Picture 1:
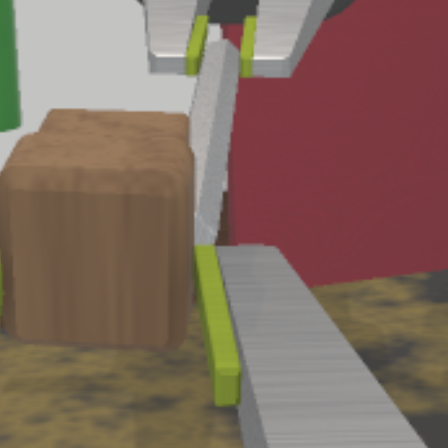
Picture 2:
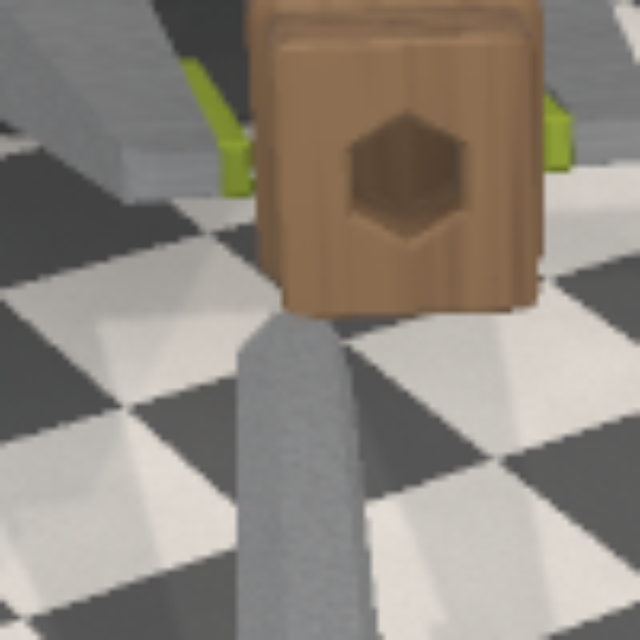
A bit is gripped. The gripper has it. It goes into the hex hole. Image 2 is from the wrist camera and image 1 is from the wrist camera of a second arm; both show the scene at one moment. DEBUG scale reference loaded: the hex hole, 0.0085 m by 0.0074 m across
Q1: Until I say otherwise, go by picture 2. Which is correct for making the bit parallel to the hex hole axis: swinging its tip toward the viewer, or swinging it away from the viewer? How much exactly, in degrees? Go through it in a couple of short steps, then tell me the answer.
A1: If it were straight, the bit would be seen about 18° from end-on
It's seen about 19° from end-on
Its tail end leans 19 - 18 = 1° away from the viewer, so its tip points toward the viewer
Final answer: 1 degree away
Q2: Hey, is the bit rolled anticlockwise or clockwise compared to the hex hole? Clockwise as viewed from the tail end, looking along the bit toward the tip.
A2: anticlockwise
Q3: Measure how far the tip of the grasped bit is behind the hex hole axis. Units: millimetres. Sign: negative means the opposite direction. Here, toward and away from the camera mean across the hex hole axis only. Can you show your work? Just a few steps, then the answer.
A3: Picture 2: tip at (293, 362), hex hole at (407, 181)
Picture 1: tip at (188, 240), hex hole at (119, 181)
Let g be the gap along the axis, d the offset away from picture 2's camera, and s the offset to the right in picture 2
s ≈ -9.0 mm
In picture 2 it looks 10.4 mm out along the axis: 0.26 g + 0.96 d + 0.08 s = 10.4
In picture 1 it looks -4.5 mm out along the axis: 0.42 g - 0.88 d - 0.22 s = -4.5
Solving: g = 5.6 mm, d = 10.1 mm
Final answer: 10.1
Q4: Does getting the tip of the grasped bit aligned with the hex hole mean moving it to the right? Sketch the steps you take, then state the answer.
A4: Tip at (293, 362), hex hole at (407, 181)
Gap along the axis ≈ 5.7 mm
Pushed straight in, it lands at (291, 336)
Its miss has a component of 131.6 px to the left
Scale that way ≈ 14.63 px/mm
Offset = 131.6 / 14.63 = 9.0 mm
Final answer: yes
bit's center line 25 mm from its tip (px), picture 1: (201, 168)
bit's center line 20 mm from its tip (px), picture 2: (299, 467)
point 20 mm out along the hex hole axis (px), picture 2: (423, 266)
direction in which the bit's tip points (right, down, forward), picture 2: [-0.07, -0.43, 0.90]
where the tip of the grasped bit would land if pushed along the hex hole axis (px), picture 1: (184, 259)
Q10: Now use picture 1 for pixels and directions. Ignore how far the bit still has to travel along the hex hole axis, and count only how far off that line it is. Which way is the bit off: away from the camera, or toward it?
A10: away
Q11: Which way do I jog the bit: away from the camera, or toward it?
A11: toward
